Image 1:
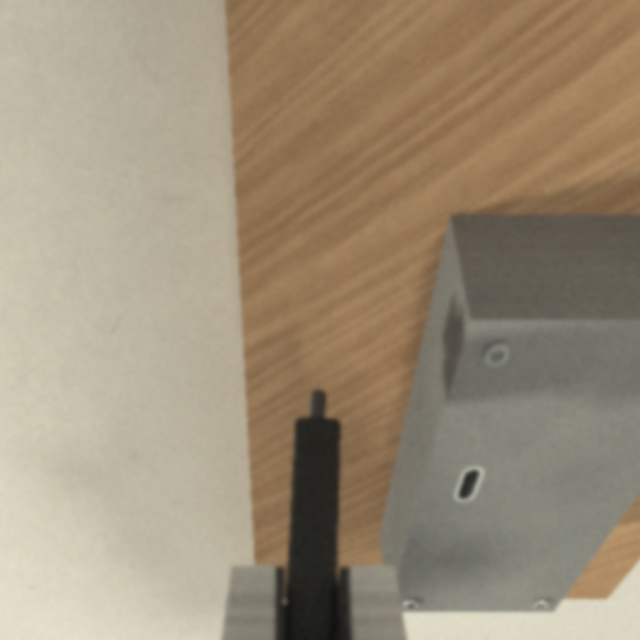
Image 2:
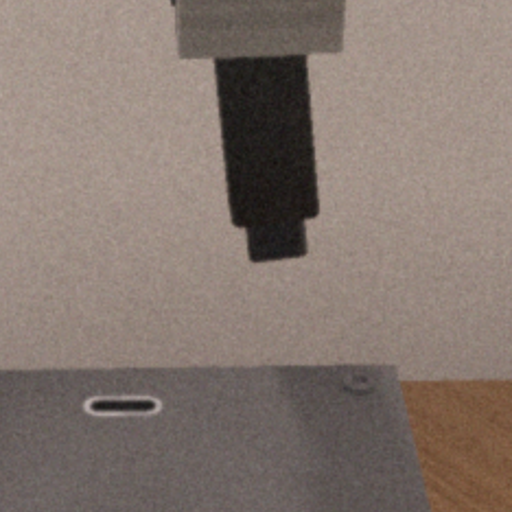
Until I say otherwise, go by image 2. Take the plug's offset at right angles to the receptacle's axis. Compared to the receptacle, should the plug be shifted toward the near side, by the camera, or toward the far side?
Toward the near side, 34 mm.
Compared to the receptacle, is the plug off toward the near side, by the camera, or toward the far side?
Toward the far side, 34 mm.
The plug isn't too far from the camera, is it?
Yes, it is.
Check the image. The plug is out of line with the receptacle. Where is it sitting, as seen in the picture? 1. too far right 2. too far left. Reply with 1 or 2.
1
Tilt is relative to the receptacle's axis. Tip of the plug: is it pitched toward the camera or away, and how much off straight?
Toward, 2°
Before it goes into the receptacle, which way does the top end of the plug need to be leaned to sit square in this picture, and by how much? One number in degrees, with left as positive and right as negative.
-8°
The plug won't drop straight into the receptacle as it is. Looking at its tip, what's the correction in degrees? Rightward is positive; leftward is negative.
-8°
